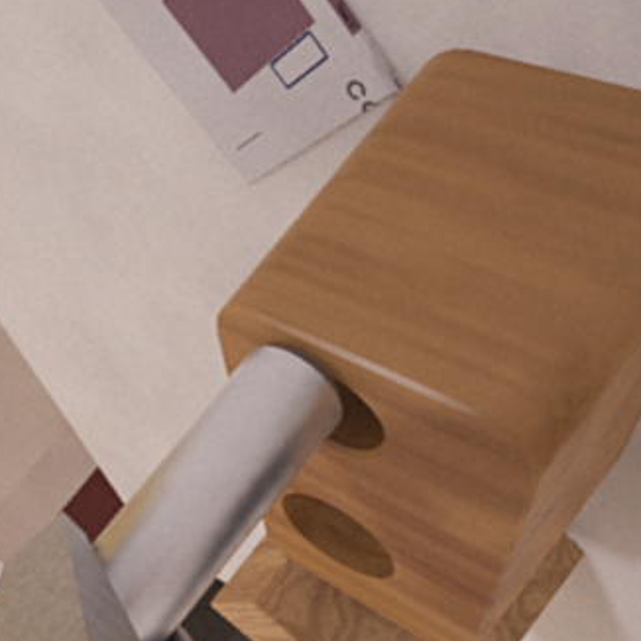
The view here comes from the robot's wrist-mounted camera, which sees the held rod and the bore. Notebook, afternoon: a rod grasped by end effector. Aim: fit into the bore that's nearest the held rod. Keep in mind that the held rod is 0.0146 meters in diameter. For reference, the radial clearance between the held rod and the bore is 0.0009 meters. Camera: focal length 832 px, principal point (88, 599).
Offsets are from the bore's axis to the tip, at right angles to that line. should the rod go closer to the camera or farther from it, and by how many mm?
farther from the camera, 4.3 mm

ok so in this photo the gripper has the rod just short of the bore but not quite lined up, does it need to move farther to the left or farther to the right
farther to the right

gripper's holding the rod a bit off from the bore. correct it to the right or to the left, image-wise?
to the right
